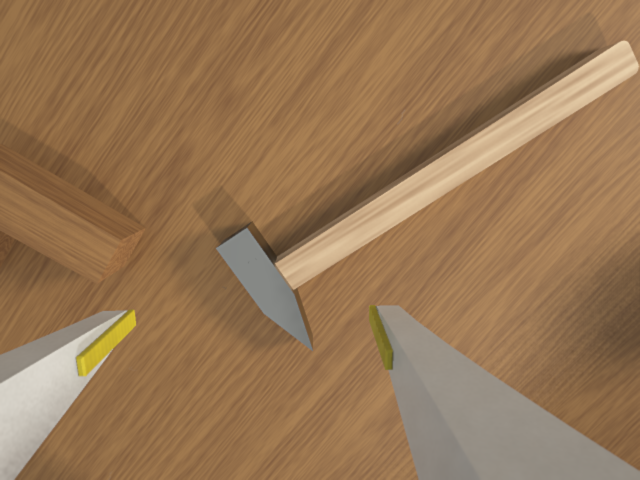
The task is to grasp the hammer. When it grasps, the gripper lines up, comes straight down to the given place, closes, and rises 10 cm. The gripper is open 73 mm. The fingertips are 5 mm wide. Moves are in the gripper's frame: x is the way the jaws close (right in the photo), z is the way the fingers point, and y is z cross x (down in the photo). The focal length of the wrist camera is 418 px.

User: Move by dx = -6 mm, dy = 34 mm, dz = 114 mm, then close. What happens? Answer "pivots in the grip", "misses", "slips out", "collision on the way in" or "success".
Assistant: success

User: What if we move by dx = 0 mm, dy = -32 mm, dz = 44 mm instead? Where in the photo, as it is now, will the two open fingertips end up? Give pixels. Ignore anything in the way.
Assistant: [172, 197] and [355, 194]

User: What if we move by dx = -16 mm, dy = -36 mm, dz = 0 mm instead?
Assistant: [68, 204] and [317, 200]
